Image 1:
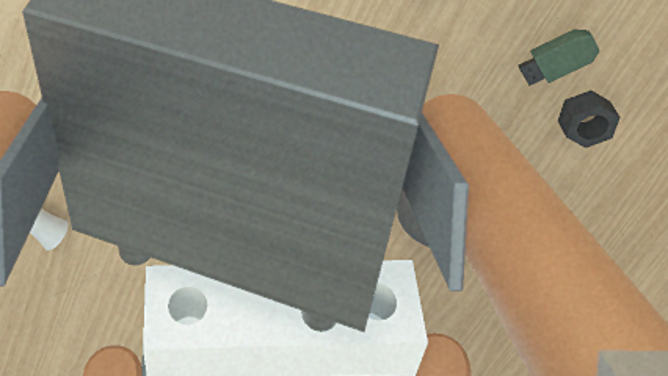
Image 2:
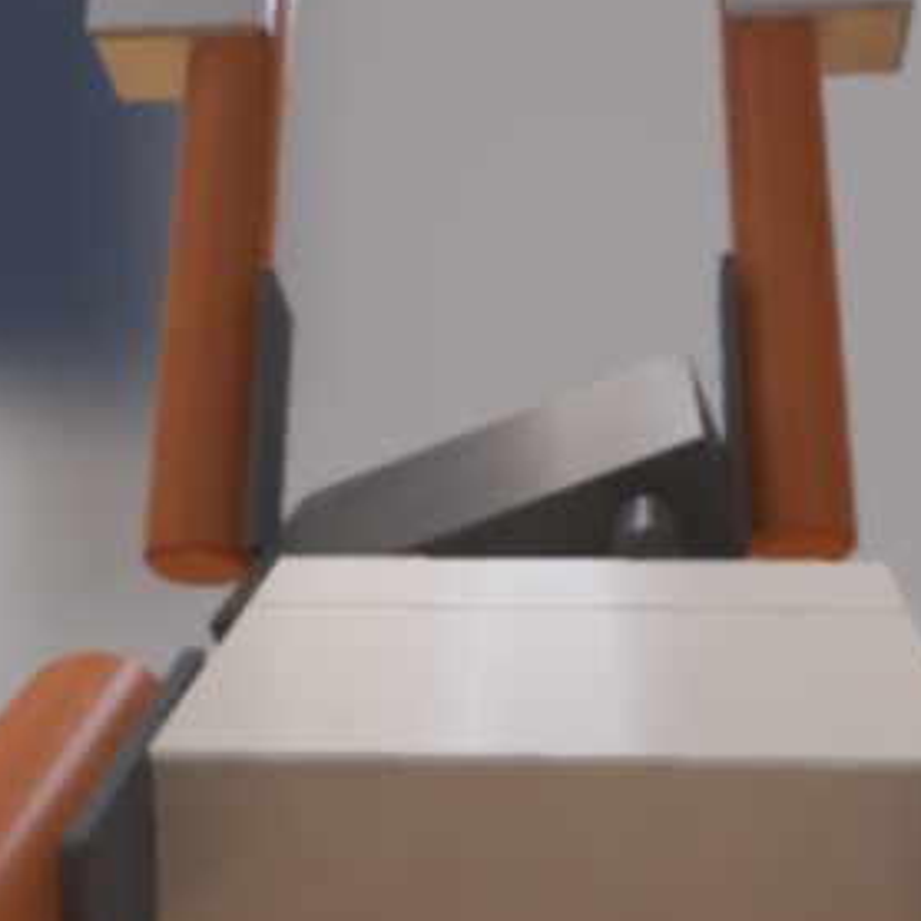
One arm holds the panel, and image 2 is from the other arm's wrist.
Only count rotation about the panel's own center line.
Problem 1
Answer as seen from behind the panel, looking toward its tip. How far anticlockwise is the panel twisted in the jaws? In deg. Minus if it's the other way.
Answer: -20
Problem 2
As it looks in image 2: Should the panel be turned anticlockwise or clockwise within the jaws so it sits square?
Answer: clockwise
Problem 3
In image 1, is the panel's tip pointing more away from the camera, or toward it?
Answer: away
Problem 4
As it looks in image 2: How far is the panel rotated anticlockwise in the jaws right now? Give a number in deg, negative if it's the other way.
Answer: +20
